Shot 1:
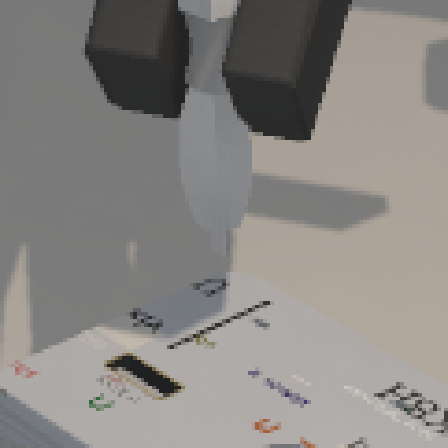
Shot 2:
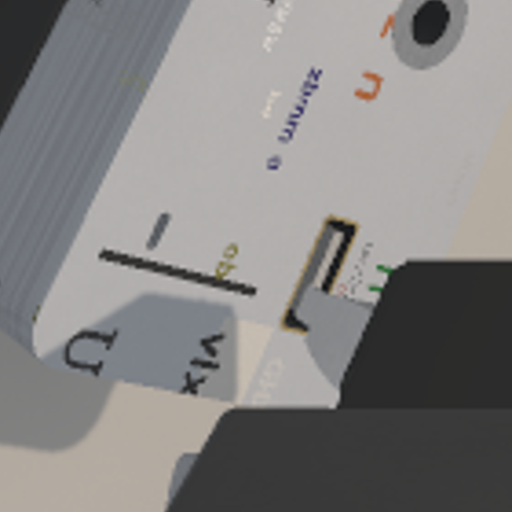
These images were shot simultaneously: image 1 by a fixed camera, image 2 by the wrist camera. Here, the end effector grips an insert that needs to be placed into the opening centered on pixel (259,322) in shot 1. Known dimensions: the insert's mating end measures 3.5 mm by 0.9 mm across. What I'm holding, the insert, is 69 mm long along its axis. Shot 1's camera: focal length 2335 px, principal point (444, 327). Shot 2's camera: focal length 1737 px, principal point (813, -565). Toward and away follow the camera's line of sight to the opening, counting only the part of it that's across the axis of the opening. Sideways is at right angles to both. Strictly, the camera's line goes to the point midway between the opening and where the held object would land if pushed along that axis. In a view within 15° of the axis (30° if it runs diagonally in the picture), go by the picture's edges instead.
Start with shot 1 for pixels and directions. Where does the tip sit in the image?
(220, 252)
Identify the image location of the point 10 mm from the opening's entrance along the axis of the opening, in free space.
(263, 268)
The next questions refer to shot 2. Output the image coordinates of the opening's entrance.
(158, 231)
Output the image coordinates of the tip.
(304, 300)
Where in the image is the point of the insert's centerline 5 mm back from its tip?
(331, 320)
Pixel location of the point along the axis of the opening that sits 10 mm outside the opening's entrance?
(205, 262)
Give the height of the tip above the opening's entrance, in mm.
16.3
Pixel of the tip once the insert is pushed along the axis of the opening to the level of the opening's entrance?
(224, 250)
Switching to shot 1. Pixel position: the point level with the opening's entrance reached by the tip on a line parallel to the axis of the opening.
(215, 342)
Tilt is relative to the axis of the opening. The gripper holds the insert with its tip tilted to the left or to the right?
The tip is tilted to the right.
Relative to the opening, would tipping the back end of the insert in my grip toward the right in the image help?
Yes
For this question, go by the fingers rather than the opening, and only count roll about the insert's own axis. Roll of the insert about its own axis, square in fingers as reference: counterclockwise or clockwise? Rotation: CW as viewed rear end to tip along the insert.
clockwise
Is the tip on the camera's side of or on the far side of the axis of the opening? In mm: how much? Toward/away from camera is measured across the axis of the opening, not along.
6.7 mm to the camera's side
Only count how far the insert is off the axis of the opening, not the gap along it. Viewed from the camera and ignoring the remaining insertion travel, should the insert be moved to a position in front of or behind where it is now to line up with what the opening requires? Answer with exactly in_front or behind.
behind
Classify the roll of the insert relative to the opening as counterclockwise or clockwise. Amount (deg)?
Hard to tell from this view: somewhere between 9° clockwise and 21° counterclockwise. A closer look or another angle would help.
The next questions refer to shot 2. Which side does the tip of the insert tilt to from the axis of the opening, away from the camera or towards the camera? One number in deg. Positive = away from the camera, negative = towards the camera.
-5
